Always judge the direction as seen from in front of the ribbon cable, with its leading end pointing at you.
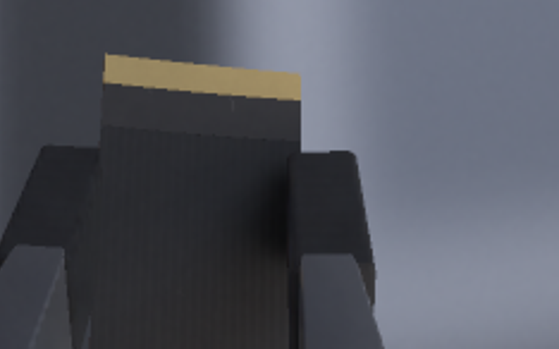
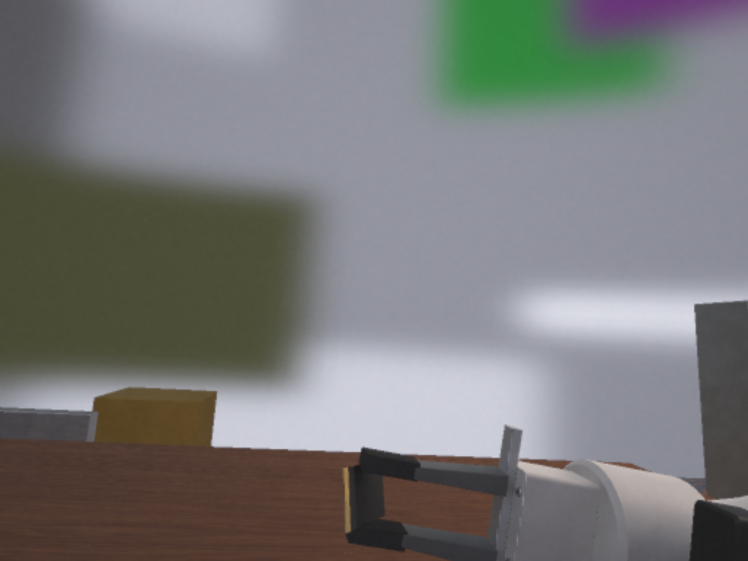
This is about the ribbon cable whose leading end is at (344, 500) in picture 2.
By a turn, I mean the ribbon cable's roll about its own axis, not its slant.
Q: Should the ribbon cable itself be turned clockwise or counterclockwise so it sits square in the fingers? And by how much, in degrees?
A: 17° clockwise
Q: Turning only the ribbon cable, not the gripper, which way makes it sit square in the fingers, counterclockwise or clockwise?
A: Clockwise
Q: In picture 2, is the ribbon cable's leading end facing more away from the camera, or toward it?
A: Toward
